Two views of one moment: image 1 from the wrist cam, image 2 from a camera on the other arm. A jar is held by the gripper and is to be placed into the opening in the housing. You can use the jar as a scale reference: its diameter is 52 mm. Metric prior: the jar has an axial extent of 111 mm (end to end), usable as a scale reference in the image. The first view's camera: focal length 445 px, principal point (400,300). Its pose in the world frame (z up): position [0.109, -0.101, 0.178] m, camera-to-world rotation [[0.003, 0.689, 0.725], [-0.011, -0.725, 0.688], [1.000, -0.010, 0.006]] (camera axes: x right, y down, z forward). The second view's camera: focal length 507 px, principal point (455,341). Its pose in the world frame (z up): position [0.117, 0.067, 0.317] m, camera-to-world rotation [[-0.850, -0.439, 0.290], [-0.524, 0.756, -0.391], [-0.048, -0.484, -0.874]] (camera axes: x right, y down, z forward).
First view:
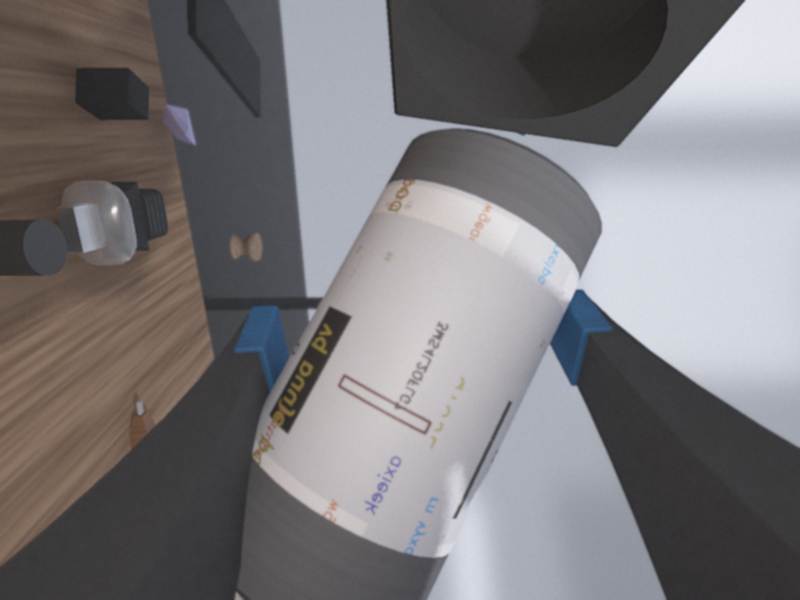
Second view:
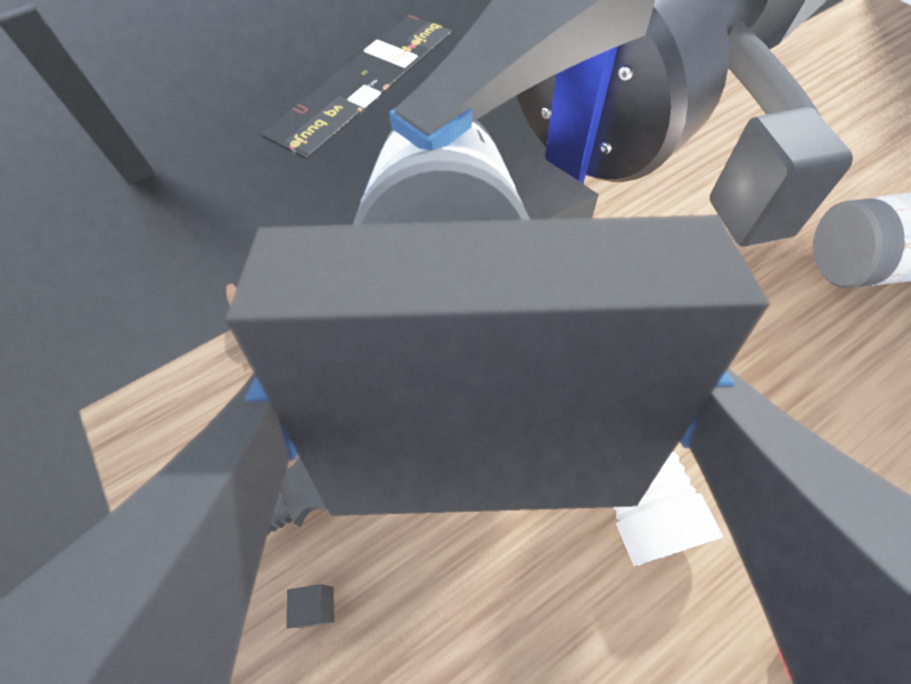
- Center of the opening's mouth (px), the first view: (524,45)
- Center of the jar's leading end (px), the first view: (500,192)
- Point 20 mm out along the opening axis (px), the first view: (513,118)
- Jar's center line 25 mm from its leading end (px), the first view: (456,278)
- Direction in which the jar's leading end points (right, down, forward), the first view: [0.47, -0.88, 0.13]
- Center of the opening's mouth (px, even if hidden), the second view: (480,358)
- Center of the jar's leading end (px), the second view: (442,258)
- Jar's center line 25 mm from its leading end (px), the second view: (441,227)
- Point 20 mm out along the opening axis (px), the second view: (476,297)
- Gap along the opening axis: 35.2 mm
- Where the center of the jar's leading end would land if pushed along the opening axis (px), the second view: (443,357)
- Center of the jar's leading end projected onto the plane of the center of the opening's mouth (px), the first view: (519,69)

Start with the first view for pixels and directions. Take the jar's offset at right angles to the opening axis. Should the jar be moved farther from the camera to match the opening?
No

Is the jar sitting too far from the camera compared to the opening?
Yes
